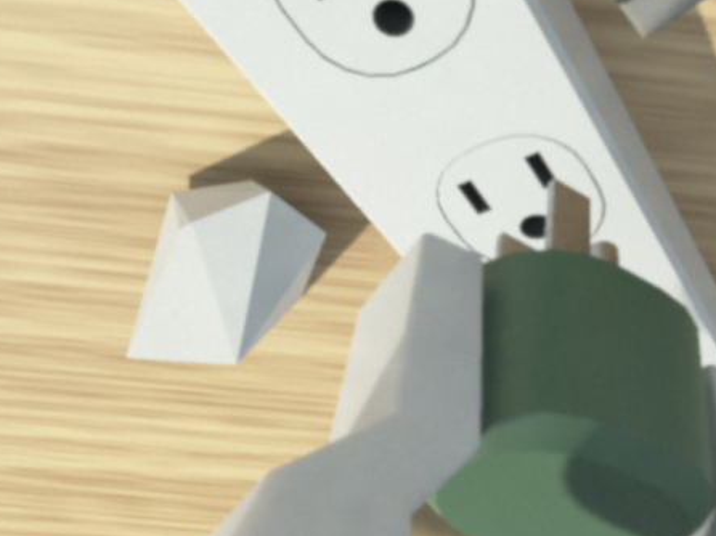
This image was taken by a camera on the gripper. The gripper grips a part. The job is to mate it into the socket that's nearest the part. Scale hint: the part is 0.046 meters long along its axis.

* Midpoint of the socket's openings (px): (521,204)
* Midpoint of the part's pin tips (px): (571,232)
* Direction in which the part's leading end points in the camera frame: [0.10, -0.77, 0.63]
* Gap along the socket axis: 20 mm
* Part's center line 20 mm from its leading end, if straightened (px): (576,337)
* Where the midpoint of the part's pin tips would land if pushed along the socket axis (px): (566,146)
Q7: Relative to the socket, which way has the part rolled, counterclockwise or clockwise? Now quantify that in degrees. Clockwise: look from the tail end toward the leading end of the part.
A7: Counterclockwise, 27.9°
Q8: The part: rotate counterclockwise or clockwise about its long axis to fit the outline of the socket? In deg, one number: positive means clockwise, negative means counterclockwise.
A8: 27.9
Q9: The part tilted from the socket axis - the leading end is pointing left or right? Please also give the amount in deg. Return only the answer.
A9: Right, 3.2°
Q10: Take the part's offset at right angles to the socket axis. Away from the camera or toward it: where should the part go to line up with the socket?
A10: Away from it
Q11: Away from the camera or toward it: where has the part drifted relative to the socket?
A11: Toward it
